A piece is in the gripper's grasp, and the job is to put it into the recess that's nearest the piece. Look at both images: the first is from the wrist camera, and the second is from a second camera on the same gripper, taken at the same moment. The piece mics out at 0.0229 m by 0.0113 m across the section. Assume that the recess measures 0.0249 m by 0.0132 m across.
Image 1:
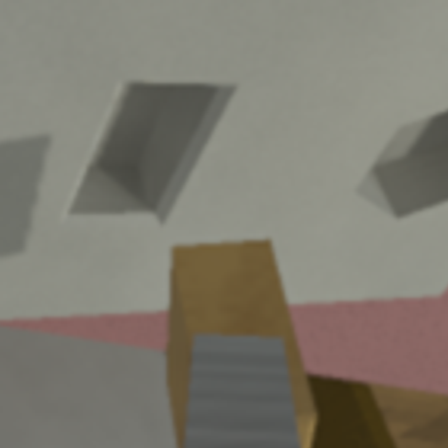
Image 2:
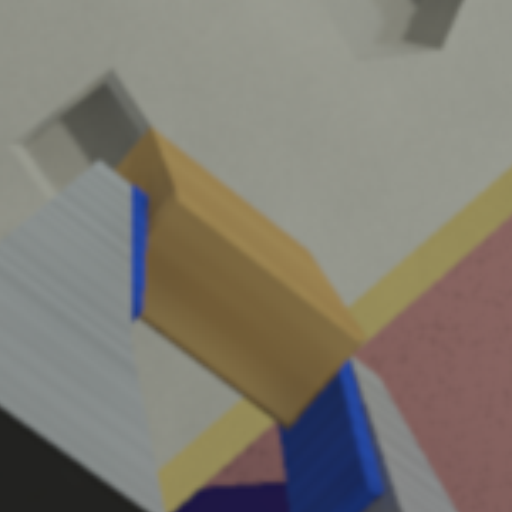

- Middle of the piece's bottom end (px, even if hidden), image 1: [214, 308]
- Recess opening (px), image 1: [143, 160]
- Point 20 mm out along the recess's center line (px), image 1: [189, 284]
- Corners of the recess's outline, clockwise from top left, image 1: [127, 90], [224, 92], [156, 220], [69, 222]
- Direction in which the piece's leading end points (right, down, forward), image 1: [-0.09, -0.76, 0.64]
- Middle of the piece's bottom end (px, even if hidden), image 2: [197, 227]
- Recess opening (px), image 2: [120, 190]
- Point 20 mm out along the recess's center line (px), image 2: [177, 231]
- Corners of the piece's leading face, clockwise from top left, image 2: [151, 132], [300, 250], [243, 318], [92, 203]
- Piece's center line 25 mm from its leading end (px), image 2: [231, 307]
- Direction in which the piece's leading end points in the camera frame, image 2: [-0.11, -0.15, 0.98]
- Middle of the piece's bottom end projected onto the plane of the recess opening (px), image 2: [126, 177]
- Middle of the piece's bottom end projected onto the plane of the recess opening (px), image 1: [156, 156]
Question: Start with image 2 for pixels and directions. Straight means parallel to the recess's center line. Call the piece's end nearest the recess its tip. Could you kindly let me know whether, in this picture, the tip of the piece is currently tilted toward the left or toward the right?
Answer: The tip is tilted toward the right.
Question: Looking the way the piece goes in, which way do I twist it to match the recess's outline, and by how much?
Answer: Clockwise, 17°
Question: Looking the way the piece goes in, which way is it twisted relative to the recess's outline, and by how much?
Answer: Counterclockwise, 17°
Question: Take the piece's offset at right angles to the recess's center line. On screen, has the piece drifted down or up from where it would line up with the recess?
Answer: Up
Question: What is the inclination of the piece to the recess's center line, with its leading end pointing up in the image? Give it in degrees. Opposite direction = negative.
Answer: +1
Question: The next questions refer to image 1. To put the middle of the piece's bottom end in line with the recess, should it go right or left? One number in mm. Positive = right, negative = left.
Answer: -1.8
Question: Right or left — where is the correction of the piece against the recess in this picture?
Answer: Left
